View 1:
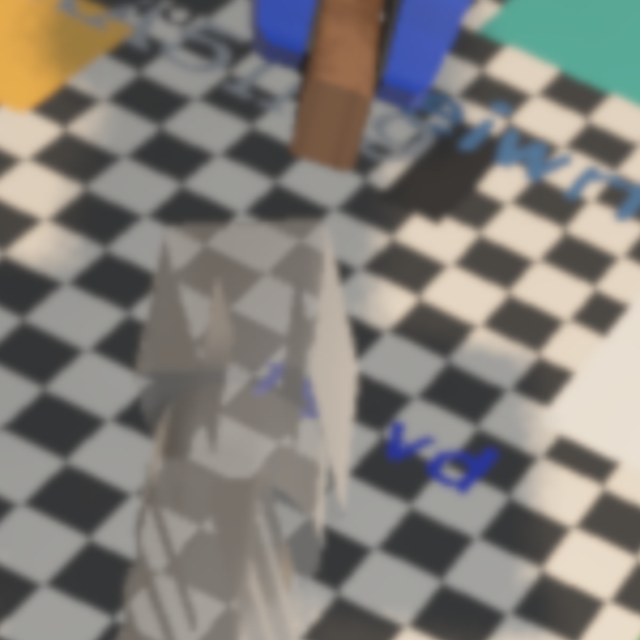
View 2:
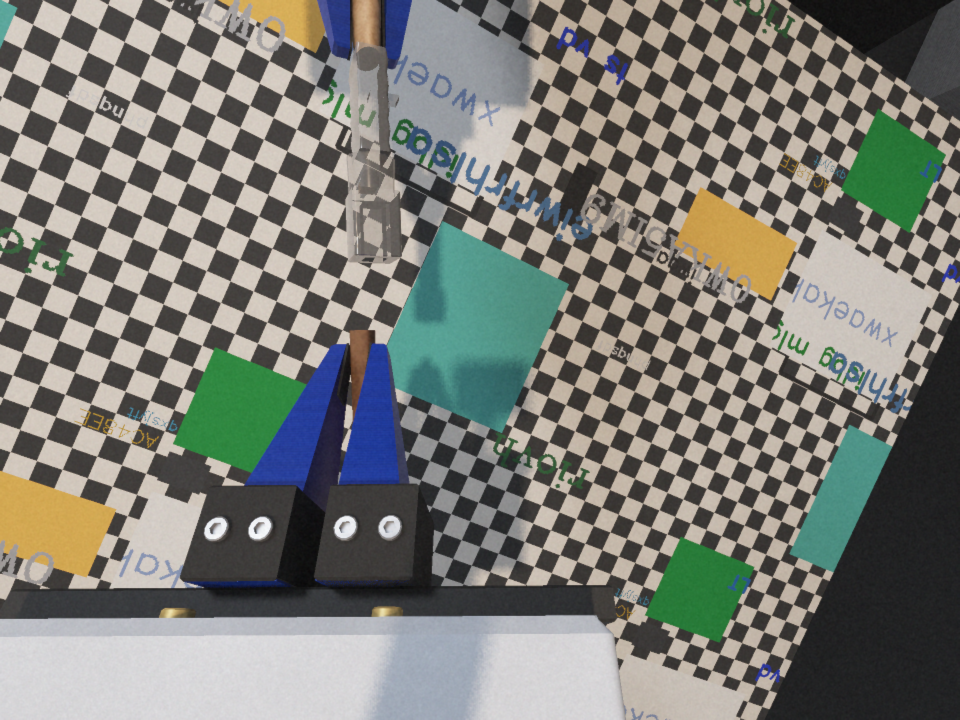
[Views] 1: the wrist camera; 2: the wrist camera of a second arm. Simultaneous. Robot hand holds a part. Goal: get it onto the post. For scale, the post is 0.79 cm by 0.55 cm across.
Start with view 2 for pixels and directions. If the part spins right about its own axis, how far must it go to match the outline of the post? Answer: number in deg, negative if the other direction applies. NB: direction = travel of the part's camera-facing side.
-24
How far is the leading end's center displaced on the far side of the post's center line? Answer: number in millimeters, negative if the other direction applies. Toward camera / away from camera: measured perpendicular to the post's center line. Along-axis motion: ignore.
3
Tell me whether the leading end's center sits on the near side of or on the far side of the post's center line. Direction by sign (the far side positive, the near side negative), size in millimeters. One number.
3
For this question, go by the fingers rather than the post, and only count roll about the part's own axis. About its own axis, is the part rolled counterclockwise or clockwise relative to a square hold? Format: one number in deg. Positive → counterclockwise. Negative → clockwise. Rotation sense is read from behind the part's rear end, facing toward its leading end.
0
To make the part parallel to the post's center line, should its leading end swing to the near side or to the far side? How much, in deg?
1° to the near side
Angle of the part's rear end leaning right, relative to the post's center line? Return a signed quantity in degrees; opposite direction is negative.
0
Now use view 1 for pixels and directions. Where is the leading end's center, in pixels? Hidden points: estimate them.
[264, 302]
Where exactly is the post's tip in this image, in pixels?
[330, 126]
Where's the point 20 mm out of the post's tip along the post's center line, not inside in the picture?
[310, 281]
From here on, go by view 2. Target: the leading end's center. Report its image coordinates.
[374, 259]
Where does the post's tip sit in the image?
[362, 330]
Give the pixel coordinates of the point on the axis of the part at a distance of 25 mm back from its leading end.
[370, 166]
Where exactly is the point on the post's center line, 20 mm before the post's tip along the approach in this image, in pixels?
[360, 255]
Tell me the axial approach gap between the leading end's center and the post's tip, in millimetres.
19
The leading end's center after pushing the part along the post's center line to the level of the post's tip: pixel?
[376, 330]
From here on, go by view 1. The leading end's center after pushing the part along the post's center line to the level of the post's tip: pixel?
[286, 152]
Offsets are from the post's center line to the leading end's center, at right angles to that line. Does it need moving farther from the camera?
No.
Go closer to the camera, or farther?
Closer.
